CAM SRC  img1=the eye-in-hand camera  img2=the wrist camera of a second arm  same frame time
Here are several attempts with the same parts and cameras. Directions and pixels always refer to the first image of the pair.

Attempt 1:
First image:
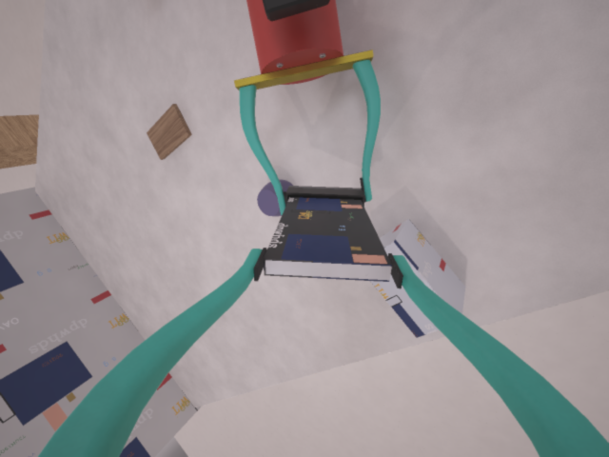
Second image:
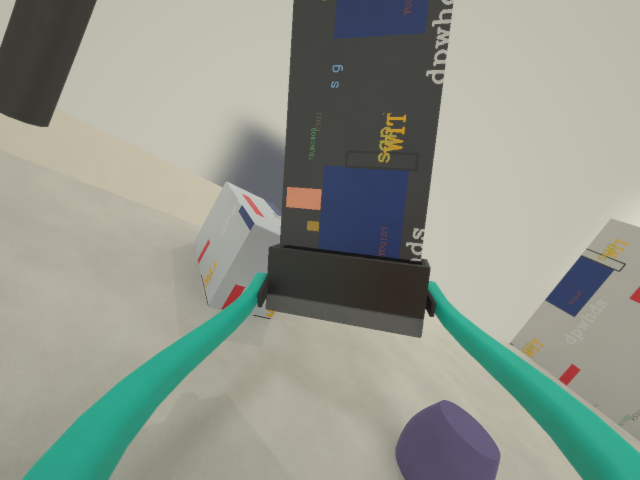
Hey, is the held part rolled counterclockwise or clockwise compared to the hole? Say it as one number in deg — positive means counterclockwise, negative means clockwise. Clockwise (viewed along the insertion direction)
0.0

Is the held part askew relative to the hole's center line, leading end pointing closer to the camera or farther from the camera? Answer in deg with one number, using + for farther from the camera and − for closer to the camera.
0.0

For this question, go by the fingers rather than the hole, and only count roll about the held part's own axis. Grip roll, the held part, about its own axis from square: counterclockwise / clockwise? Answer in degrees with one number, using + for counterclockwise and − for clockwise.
0.0

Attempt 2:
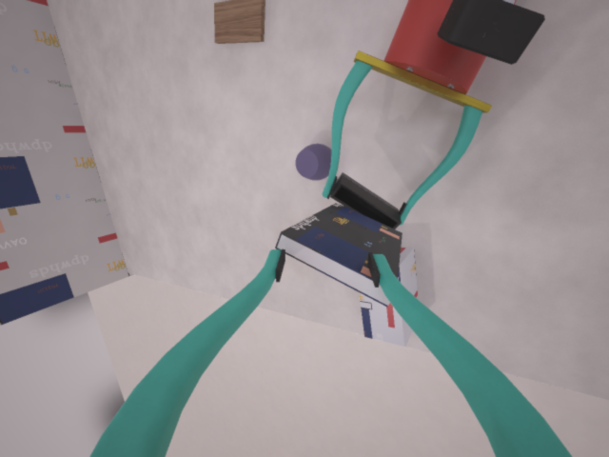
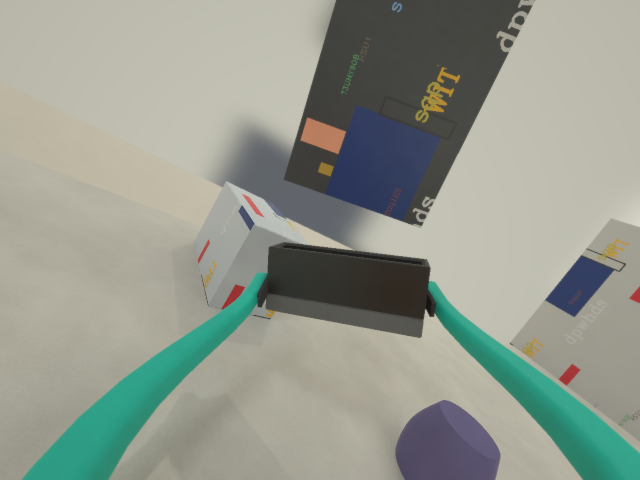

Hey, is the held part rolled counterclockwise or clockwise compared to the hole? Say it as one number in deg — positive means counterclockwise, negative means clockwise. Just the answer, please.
14.0

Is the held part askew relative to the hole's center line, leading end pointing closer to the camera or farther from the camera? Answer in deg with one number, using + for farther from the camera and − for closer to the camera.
18.7

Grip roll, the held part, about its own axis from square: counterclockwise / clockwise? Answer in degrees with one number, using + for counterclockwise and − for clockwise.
-19.9

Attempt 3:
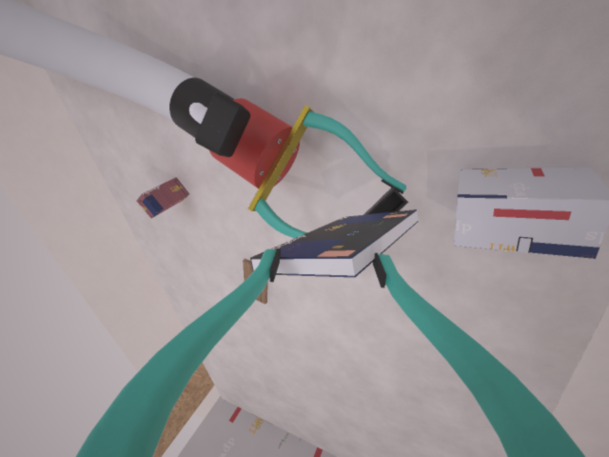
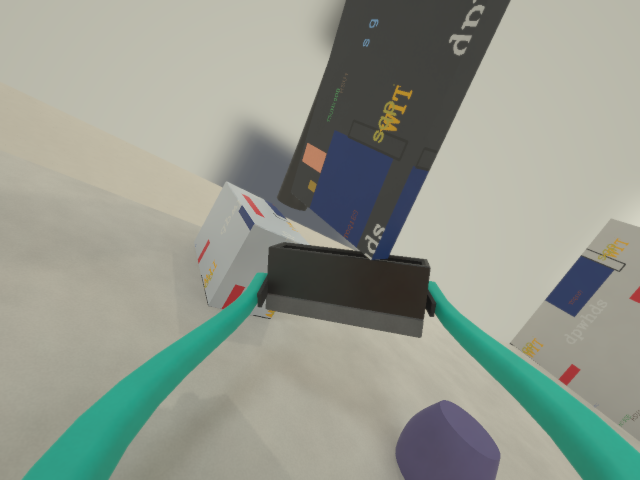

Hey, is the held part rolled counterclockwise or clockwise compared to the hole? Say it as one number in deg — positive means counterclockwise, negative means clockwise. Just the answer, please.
-36.2

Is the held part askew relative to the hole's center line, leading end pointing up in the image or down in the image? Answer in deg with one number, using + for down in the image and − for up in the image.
-4.6

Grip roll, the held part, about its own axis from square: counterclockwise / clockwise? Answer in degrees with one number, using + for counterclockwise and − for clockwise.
14.6

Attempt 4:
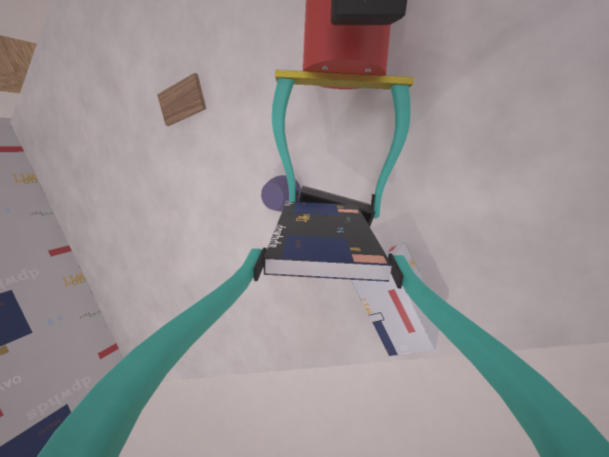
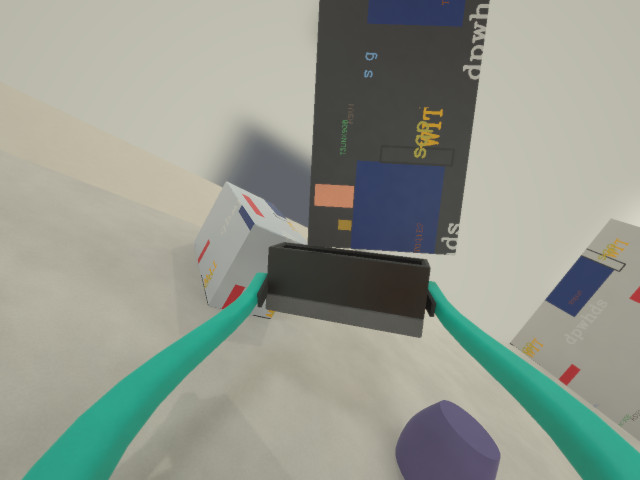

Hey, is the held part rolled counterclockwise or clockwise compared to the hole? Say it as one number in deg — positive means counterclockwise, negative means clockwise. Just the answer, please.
12.5

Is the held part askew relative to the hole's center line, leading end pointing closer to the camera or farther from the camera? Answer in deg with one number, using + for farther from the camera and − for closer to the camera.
1.4

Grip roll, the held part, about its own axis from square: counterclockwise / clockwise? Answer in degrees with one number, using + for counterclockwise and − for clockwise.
-1.1
